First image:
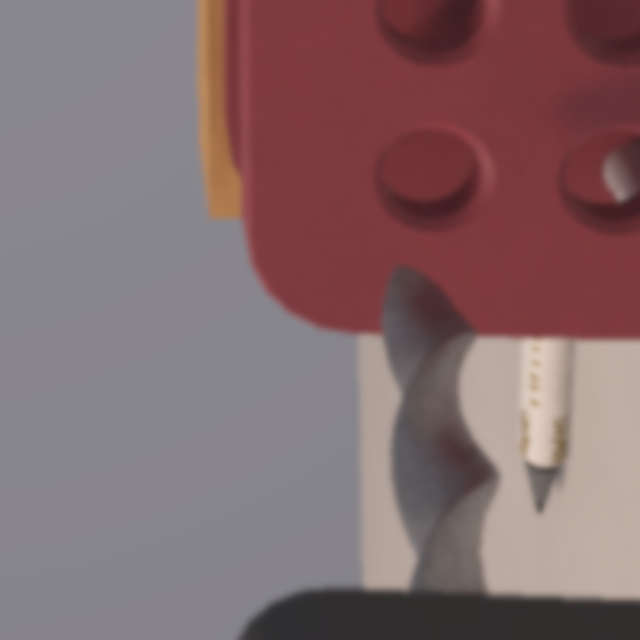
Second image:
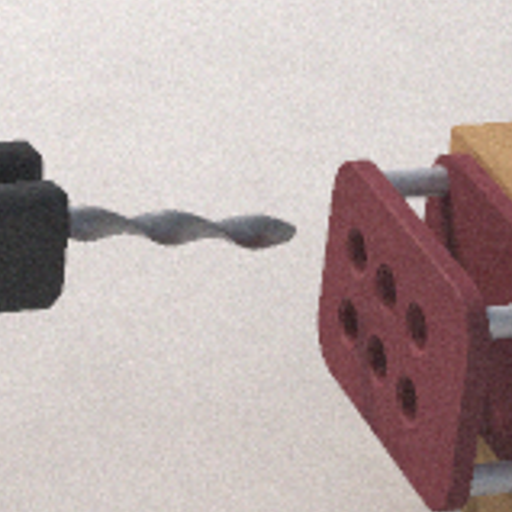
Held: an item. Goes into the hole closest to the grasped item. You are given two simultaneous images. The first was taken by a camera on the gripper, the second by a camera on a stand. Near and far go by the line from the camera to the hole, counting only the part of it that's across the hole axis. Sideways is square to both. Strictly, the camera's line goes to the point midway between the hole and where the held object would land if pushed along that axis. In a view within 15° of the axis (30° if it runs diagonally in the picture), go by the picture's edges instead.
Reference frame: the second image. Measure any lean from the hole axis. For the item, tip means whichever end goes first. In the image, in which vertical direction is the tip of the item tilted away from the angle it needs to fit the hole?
Down
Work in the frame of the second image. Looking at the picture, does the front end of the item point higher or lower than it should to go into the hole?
lower
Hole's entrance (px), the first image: (433, 178)
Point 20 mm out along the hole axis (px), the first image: (499, 324)
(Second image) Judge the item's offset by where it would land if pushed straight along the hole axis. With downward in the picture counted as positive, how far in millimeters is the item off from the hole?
-4 mm
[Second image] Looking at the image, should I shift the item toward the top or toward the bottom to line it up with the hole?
Shift it toward the bottom of the image.
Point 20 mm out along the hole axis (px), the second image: (242, 262)
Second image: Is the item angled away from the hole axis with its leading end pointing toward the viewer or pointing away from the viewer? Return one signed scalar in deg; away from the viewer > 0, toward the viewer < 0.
+4
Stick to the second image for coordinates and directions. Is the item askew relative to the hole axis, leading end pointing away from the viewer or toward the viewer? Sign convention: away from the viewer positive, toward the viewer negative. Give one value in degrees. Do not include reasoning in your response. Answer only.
+4
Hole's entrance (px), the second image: (356, 253)
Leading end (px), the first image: (425, 298)
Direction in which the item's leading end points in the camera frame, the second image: [0.90, 0.09, 0.43]
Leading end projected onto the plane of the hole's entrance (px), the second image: (350, 229)
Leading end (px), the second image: (288, 233)
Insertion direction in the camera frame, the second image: [0.92, -0.03, 0.38]
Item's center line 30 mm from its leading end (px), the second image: (118, 225)
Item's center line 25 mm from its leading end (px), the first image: (453, 541)
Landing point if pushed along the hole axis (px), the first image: (396, 221)
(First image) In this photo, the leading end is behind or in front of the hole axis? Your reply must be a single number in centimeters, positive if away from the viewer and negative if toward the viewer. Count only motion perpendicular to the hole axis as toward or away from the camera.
+0.2
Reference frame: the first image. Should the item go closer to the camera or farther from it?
Closer
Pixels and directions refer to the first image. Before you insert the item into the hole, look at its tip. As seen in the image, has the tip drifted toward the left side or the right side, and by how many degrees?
The right side, 7 degrees
